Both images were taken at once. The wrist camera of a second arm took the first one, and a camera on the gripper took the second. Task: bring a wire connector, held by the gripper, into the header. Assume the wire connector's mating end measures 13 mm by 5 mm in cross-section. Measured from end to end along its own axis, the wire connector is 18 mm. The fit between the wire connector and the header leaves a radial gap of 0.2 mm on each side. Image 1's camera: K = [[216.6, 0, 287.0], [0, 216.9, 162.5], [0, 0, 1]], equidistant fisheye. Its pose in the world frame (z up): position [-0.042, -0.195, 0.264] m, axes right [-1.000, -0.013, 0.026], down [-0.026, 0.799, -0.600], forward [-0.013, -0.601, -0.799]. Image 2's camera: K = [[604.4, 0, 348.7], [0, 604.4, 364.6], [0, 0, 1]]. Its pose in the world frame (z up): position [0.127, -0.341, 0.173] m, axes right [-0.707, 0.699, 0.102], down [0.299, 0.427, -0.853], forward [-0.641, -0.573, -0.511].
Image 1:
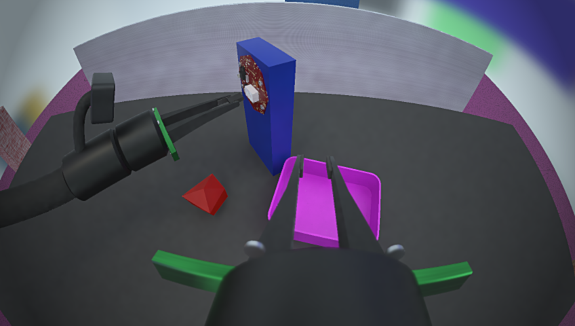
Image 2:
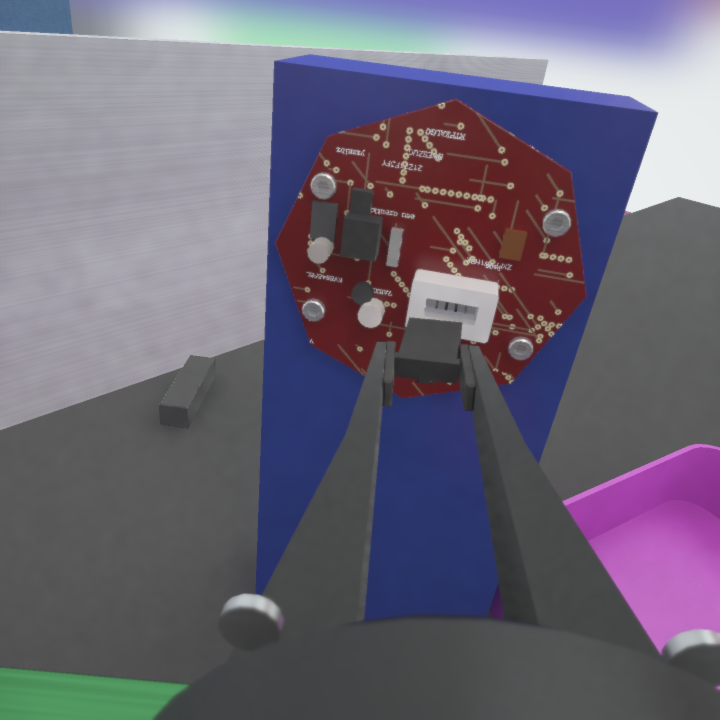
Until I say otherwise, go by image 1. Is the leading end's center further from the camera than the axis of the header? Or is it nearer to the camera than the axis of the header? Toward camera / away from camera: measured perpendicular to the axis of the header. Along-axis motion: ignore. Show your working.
Image 1: leading end at x=242, y=96, header at x=248, y=94
Image 2: leading end at x=435, y=327, header at x=450, y=312
Let g be the gap along the axis, d the offset away from image 1's camera, and s the offset downward in image 1
s ≈ -0.8 mm
In image 1 it looks 8.6 mm out along the axis: 0.95 g + 0.3 d = 8.6
In image 2 it looks -3.2 mm across the axis (right is positive): -0.84 d + 0.55 s = -3.2
Solving: g = 8.0 mm, d = 3.3 mm
Answer: Further
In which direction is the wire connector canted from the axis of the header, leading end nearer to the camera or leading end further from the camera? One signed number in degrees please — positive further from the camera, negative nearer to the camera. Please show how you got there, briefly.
If it were straight, the wire connector would be seen about 74° from end-on
It's seen about 79° from end-on
Its tail end leans 79 - 74 = 5° further from the camera, so its leading end points nearer to the camera
Answer: -5
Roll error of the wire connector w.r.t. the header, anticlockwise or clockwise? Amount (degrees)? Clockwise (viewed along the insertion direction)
Anticlockwise, 6°
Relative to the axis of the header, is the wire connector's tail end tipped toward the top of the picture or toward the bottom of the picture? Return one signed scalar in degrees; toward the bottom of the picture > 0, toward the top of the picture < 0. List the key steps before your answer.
Leading end at x=242, y=96
10 mm back along its center line: x=234, y=99
If it were straight, that would be at x=234, y=98
The difference has a component of 0.7 px toward the bottom of the picture
At about 0.79 px/mm, that's 0.7 / 0.79 = 0.9 mm
Its tail end leans asin(0.9 / 10) = 5° that way, so its leading end points toward the top of the picture
Answer: 5
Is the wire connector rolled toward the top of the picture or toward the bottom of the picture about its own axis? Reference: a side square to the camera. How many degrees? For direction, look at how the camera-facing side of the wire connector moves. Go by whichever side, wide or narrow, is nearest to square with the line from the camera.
Can't tell exactly from this view: somewhere between 22° down and 68° down. I'd look again from closer, or from another side.
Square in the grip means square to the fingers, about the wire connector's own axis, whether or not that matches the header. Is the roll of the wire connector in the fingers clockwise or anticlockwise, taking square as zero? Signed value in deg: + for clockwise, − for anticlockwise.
-1
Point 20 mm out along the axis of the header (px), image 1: x=234, y=99
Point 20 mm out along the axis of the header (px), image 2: x=445, y=348
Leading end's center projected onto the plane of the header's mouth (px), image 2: x=437, y=314
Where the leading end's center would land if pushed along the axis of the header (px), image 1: x=247, y=94
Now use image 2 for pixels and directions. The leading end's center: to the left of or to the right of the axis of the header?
Left
